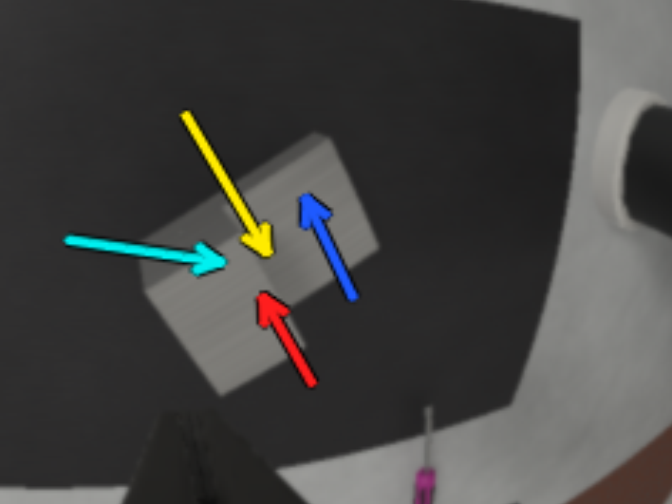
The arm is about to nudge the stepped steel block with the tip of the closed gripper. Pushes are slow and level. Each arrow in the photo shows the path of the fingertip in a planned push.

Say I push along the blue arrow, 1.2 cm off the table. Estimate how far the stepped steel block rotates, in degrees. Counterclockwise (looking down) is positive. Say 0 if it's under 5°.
39
